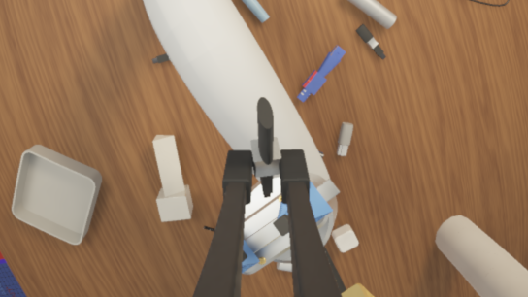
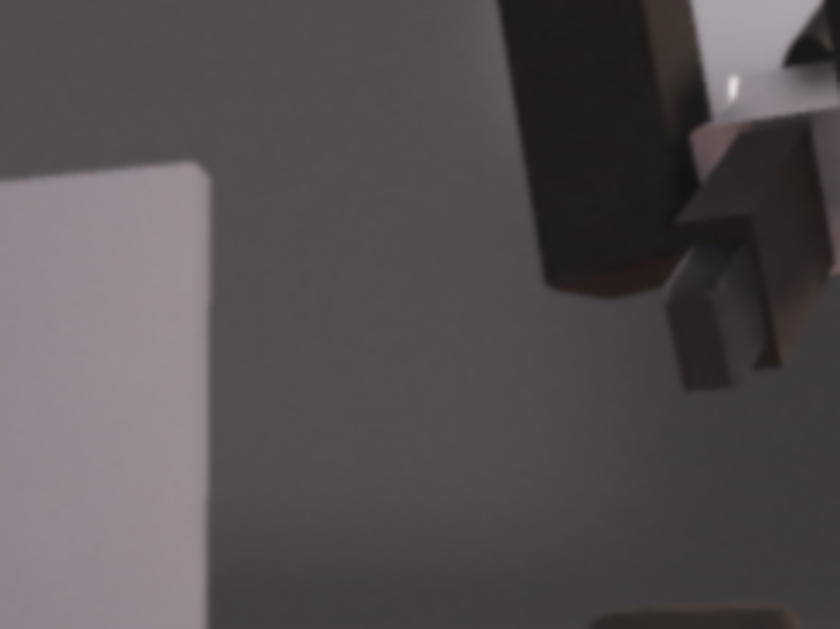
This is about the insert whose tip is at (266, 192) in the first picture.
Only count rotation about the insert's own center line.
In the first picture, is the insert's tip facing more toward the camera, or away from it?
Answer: Away
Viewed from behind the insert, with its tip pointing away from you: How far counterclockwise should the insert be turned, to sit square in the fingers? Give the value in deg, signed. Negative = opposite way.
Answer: -8
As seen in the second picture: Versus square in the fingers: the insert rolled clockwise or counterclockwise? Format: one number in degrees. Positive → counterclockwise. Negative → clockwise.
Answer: -8
